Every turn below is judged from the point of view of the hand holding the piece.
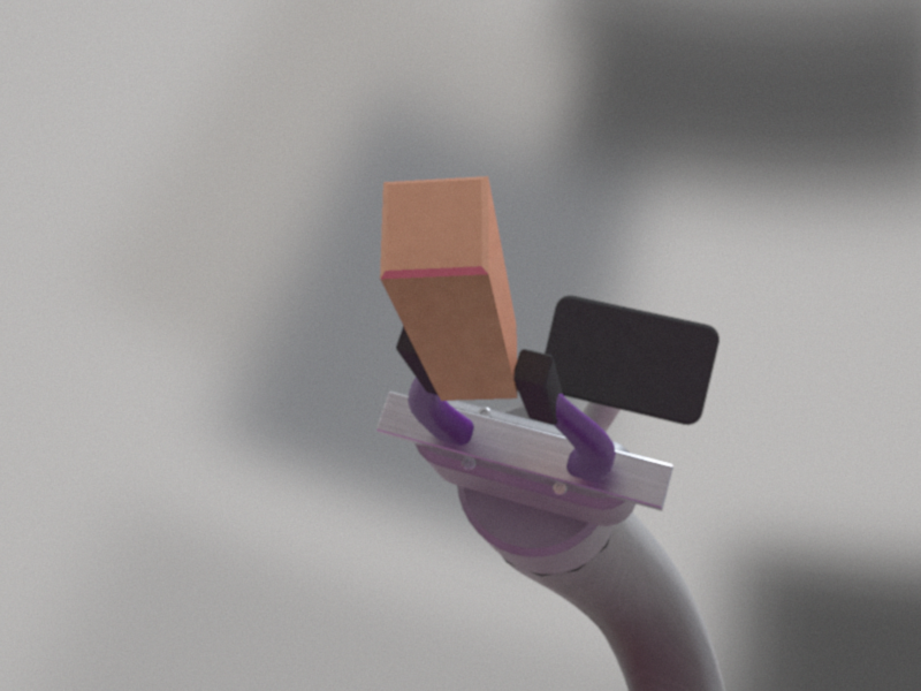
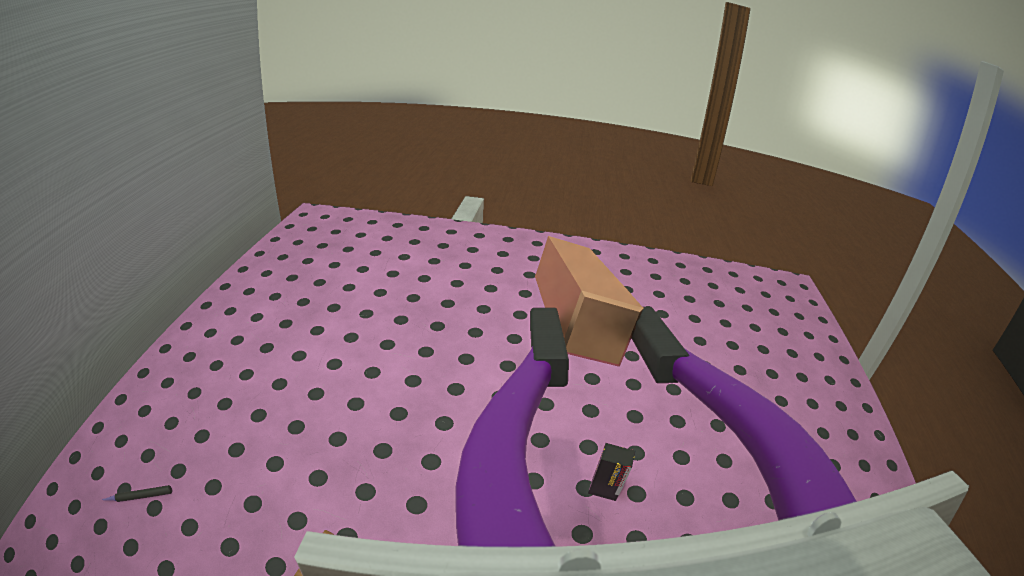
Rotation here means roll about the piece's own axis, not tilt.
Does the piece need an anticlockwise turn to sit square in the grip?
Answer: yes
